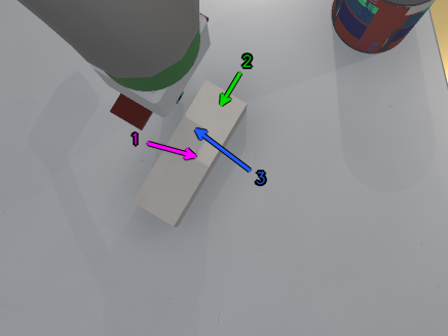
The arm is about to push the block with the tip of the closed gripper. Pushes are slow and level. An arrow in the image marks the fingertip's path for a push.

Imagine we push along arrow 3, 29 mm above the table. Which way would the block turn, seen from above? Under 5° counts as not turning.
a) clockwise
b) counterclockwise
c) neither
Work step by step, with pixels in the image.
The push goes from (249, 169) to (196, 130).
In the image, it goes mostly left.
The center of mass is at (191, 155).
The push's line passes above the center of mass.
Pushing left, above the center of mass, turns it counterclockwise.
Answer: b
